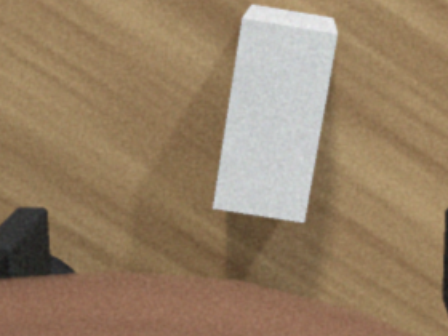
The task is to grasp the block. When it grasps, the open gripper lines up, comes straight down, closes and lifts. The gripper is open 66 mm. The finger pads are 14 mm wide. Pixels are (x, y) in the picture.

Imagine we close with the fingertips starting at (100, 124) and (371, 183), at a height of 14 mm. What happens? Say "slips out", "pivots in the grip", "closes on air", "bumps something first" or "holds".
holds
